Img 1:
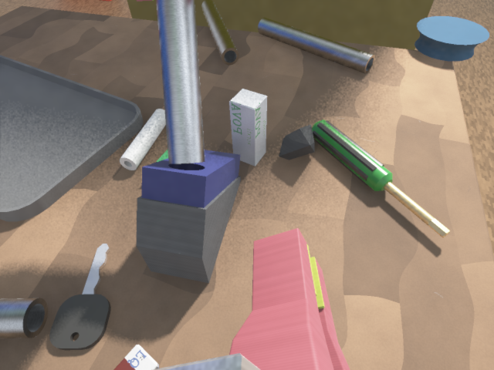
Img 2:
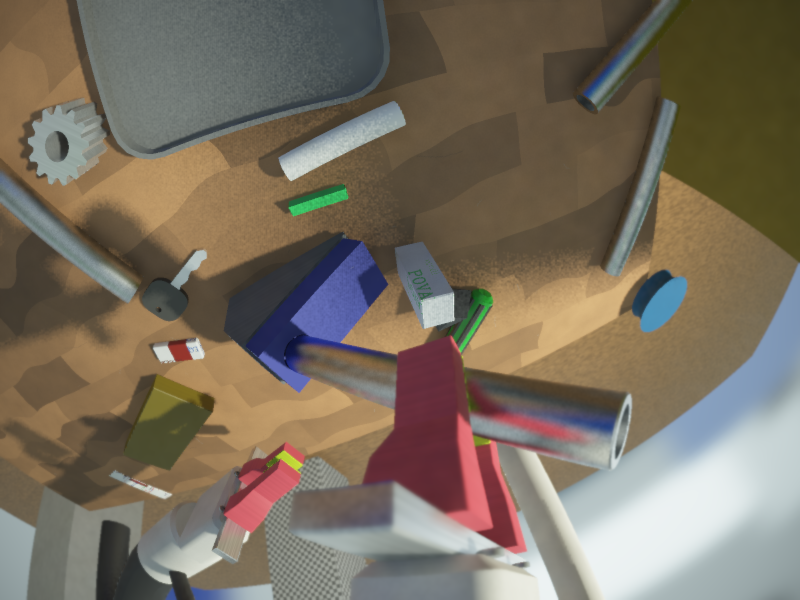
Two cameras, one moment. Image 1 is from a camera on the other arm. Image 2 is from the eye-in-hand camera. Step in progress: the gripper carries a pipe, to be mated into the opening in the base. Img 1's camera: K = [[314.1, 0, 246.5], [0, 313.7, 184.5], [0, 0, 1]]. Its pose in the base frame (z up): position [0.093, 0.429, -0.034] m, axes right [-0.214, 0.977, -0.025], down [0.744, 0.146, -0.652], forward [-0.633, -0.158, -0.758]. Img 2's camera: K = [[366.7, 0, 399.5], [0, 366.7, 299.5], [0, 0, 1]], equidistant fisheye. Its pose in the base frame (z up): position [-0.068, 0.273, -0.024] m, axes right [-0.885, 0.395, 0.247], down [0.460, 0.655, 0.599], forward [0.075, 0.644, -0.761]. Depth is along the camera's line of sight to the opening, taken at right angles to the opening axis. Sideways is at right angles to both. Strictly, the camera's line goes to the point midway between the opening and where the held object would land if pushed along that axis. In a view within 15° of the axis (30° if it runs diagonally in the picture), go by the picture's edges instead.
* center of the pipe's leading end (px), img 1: [187, 162]
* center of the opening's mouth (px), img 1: [186, 166]
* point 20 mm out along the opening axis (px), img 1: [189, 125]
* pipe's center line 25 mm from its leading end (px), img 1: [183, 110]
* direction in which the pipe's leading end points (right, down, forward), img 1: [0.05, 0.99, 0.12]
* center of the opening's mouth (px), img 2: [300, 353]
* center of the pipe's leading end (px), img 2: [302, 354]
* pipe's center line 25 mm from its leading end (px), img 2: [333, 363]
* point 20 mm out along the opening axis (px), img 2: [325, 368]
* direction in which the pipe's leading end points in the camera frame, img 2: [-0.69, -0.03, 0.72]
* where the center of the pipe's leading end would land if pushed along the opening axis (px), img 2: [300, 353]
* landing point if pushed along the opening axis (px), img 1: [186, 166]

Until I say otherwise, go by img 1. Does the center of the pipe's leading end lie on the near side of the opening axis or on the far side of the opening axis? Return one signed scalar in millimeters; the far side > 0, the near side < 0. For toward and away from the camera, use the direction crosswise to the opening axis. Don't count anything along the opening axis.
0.0

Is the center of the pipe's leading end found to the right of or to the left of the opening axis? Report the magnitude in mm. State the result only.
0.0 mm

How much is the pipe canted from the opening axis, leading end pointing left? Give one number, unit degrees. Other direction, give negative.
-7

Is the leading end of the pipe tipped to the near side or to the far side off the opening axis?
near side

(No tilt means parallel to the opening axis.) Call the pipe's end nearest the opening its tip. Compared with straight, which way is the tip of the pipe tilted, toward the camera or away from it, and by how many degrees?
Toward the camera, 9°

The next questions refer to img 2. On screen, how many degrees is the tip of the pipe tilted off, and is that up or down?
8°, down
